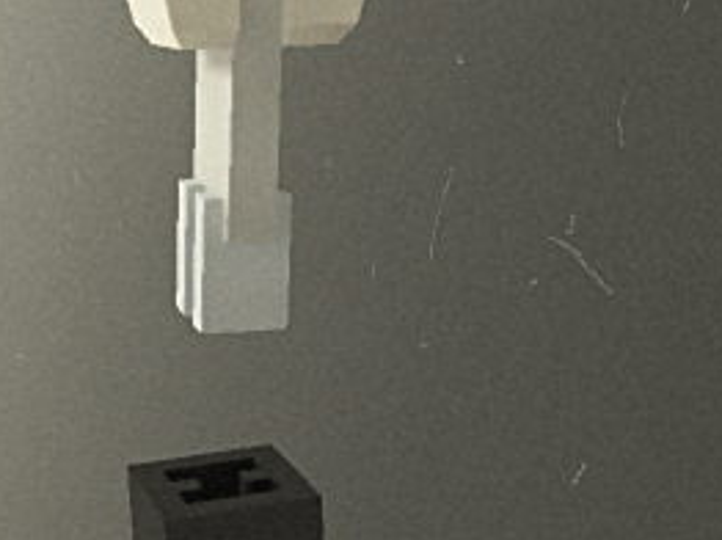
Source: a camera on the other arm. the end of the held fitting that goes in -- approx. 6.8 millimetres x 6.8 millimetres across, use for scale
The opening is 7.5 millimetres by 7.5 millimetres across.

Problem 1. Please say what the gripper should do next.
Swing the held fitting's back end 4.8 deg to the left, pivoting on its tip. Move the held fitting 1.5 mm to the left and 1.5 mm toward the viewer. Then guide it straight in.

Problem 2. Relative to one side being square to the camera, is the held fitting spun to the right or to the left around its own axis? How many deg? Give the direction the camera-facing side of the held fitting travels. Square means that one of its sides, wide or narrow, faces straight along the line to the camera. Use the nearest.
17.4 deg right
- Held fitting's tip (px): (230, 318)
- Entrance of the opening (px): (220, 480)
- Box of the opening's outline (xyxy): [165, 458, 278, 503]
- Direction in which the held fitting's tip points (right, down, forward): [-0.01, 0.98, 0.20]
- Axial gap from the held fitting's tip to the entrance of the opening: 12.3 mm
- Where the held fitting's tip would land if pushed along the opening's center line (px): (240, 472)
